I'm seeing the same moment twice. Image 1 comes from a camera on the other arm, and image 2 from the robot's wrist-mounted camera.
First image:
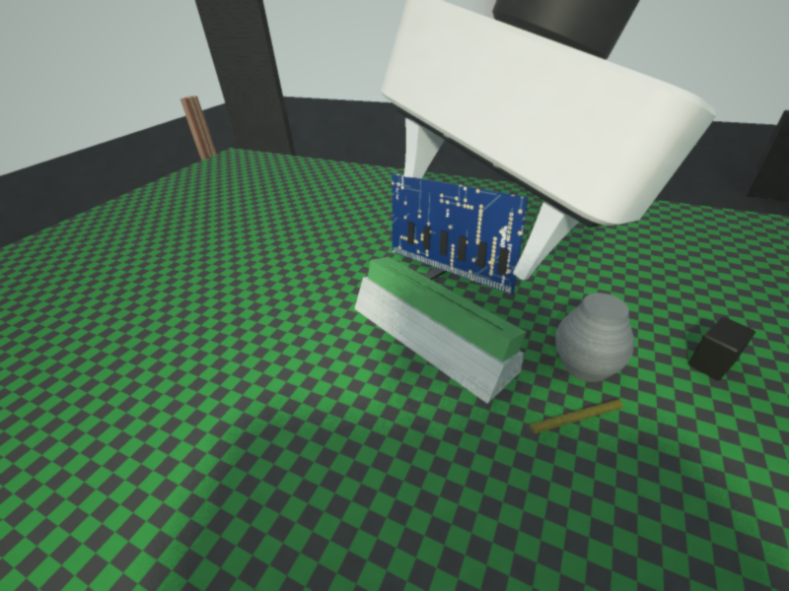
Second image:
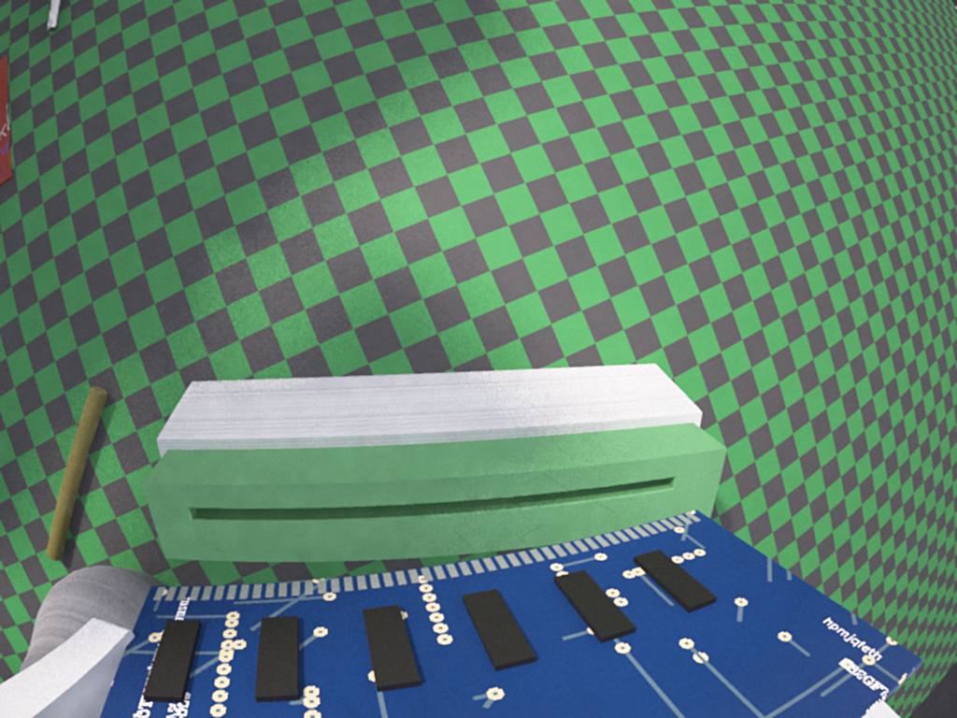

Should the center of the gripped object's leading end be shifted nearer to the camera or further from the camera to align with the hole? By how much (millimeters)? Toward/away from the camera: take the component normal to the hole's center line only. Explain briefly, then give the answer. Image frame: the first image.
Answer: The first image: leading end at (445, 270), hole at (439, 293)
The second image: leading end at (451, 566), hole at (441, 509)
Let g be the gap along the axis, d the offset away from the first image's camera, and s the offset to the right in the first image
s ≈ 0.3 mm
In the first image it looks 15.2 mm out along the axis: 0.91 g + 0.41 d = 15.2
In the second image it looks 9.4 mm out along the axis: 0.56 g + 0.74 d + 0.37 s = 9.4
Solving: g = 16.8 mm, d = -0.1 mm
=> further, 0.1 mm
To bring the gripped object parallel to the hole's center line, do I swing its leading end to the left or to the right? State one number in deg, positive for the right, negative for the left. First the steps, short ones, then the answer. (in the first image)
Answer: Leading end at (445, 270)
50 mm back along its center line: (450, 189)
If it were straight, that would be at (464, 190)
The difference has a component of 13.5 px to the left
At about 1.75 px/mm, that's 13.5 / 1.75 = 7.7 mm
Its rear end leans asin(7.7 / 50) = 9° that way, so its leading end points to the right
=> -9
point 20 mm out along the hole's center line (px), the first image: (446, 265)
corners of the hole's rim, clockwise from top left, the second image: (195, 508), (669, 478), (667, 489), (198, 520)
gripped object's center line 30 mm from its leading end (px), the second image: (517, 702)
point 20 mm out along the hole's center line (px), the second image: (456, 579)
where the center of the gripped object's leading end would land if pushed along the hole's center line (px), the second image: (439, 509)
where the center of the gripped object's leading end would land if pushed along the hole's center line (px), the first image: (439, 293)
